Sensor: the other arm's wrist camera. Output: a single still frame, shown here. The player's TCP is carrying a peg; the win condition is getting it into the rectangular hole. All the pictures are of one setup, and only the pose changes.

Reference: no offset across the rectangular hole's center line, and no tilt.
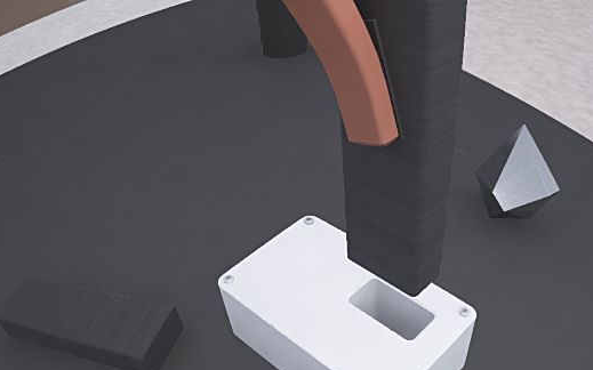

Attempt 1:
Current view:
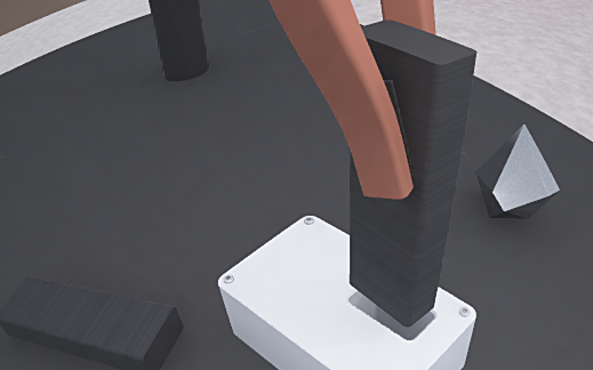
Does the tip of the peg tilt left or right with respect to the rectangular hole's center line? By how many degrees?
2° left

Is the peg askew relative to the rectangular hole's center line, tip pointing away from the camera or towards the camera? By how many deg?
0°

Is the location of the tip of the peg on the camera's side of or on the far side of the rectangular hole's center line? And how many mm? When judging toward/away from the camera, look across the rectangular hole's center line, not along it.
0.1 mm to the far side

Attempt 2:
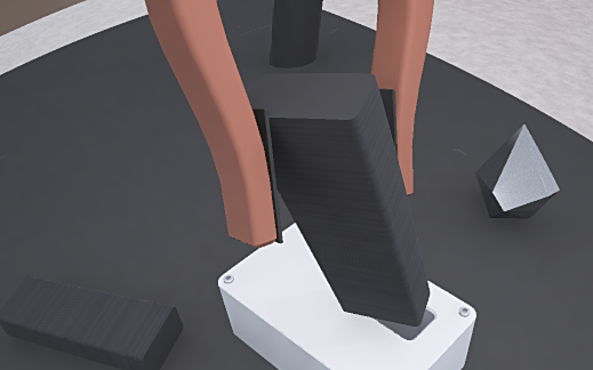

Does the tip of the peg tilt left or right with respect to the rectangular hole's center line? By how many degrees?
11° right

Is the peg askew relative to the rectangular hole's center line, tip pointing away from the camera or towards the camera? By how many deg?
13° away

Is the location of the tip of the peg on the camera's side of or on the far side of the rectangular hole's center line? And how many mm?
2.7 mm to the camera's side

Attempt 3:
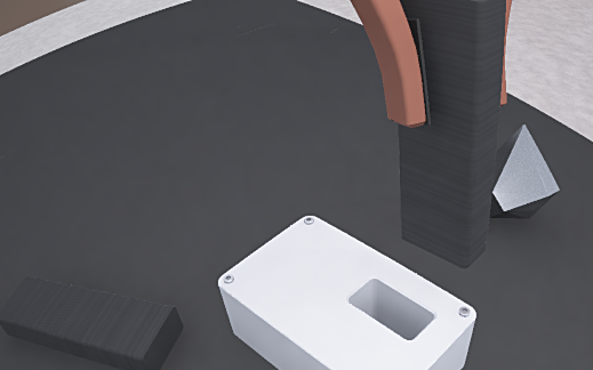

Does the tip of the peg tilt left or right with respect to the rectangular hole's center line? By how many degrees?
3° right

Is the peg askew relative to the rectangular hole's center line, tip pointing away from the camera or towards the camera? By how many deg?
2° towards

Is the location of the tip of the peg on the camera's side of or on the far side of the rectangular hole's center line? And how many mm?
25.6 mm to the far side

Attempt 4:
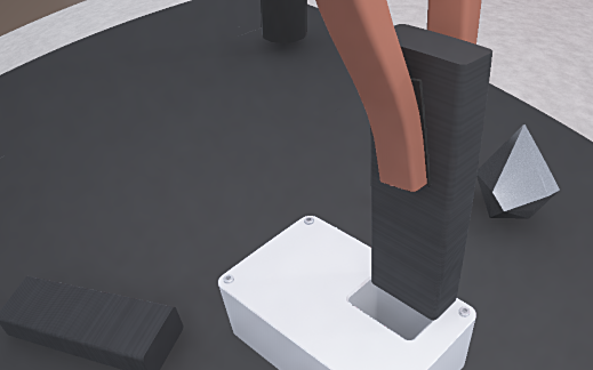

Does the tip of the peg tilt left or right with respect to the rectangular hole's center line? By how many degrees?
0°

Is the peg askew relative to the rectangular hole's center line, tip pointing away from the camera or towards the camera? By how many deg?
0°

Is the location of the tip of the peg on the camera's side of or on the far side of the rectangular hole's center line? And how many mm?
6.3 mm to the far side

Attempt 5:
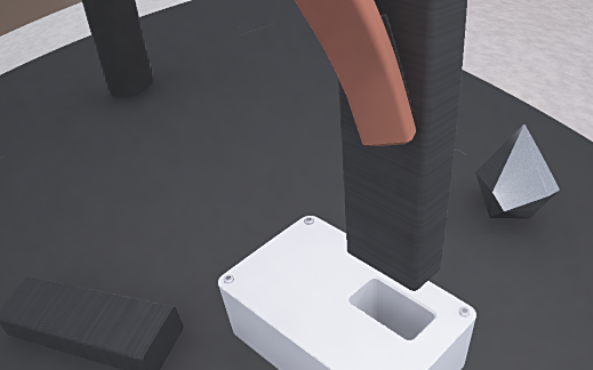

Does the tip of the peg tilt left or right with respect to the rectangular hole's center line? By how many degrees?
0°

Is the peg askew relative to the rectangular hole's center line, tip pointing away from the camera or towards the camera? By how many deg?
0°

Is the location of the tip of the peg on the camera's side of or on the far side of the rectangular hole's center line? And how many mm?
0.0 mm

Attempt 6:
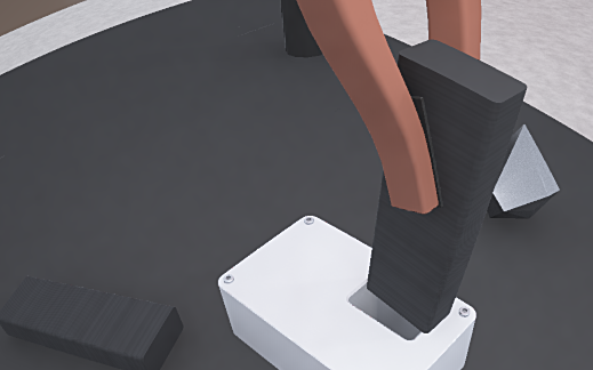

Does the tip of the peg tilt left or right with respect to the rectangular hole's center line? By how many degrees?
6° left

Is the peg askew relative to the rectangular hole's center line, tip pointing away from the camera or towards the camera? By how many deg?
4° away

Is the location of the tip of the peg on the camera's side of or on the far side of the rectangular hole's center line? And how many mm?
2.4 mm to the far side

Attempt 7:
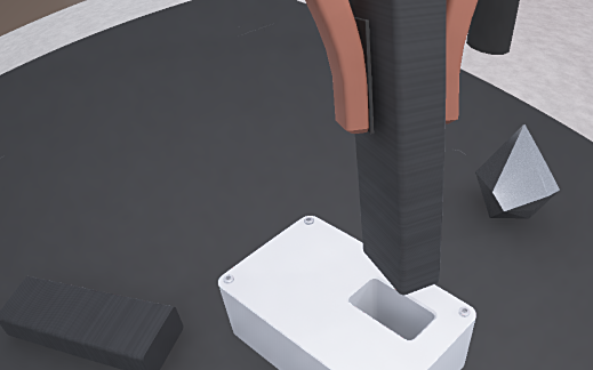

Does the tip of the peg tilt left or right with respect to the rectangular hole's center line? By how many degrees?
3° right

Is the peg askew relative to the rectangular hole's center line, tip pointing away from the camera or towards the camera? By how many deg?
6° towards

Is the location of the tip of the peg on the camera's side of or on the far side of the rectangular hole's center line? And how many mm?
5.8 mm to the far side
